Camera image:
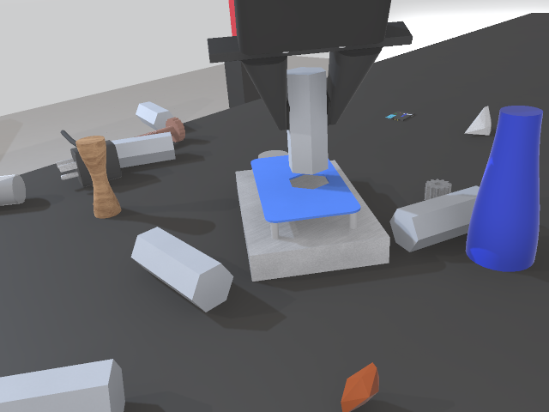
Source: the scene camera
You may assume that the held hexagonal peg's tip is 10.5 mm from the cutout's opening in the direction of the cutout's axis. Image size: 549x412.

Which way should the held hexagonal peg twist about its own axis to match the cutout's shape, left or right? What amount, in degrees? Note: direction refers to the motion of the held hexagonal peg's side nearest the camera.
0°

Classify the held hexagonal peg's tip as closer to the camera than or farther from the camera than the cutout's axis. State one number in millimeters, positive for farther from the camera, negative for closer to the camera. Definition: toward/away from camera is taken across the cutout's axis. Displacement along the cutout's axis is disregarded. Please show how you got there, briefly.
Lower end at (308,167), cutout at (309,180)
Gap along the axis ≈ 10.5 mm
Pushed straight in, it lands at (308,180)
Its miss has a component of 0.4 px farther from the camera
Scale that way ≈ 0.53 px/mm
Offset = 0.4 / 0.53 = 0.8 mm
Answer: 0.8
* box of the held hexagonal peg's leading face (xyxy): [289, 160, 327, 174]
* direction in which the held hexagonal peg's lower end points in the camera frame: [0.07, 0.90, 0.43]
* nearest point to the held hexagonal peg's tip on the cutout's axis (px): (308,167)
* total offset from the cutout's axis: 0.7 mm
